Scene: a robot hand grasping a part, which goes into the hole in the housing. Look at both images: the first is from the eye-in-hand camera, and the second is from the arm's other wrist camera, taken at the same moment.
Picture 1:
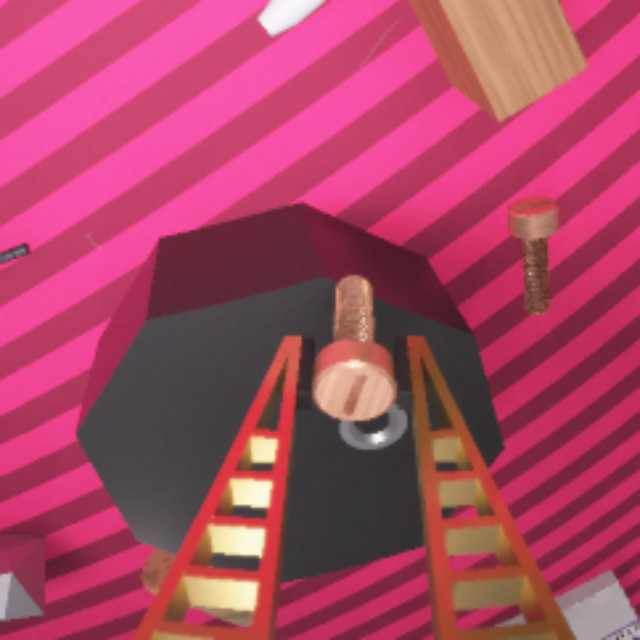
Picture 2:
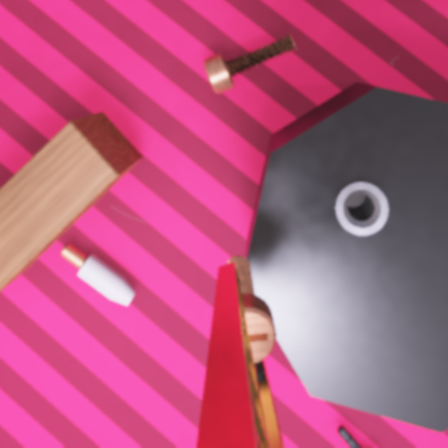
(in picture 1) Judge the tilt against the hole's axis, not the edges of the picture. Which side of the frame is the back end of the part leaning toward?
Left
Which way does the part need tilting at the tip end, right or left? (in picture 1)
Left
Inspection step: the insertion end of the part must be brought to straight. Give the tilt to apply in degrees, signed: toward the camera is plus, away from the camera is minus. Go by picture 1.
-2°
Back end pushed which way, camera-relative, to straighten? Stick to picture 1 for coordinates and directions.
Toward the camera.
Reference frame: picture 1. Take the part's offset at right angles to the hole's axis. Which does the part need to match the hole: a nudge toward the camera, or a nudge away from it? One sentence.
It needs a nudge away from the camera.
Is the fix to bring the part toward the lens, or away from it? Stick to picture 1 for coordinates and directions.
Away from the lens, 43.6 mm.
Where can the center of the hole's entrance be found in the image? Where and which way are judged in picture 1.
(373, 425)
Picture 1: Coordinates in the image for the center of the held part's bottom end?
(354, 289)
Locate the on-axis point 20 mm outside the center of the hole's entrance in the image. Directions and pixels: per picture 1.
(390, 474)
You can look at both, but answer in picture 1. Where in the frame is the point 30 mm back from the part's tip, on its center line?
(354, 371)
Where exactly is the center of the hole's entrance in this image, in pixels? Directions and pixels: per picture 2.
(361, 208)
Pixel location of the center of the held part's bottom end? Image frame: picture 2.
(237, 266)
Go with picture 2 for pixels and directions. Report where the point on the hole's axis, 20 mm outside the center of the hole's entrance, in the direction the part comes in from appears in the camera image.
(373, 226)
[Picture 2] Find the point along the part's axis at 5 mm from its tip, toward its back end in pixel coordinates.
(238, 274)
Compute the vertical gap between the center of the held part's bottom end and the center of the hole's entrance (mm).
3.6 mm
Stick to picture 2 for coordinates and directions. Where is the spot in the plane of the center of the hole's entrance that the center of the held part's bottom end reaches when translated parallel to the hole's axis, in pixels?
(238, 262)
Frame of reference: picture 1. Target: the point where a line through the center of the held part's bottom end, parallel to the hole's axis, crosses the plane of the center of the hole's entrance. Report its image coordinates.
(351, 282)
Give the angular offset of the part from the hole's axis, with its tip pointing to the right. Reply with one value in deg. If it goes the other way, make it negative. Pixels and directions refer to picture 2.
-6
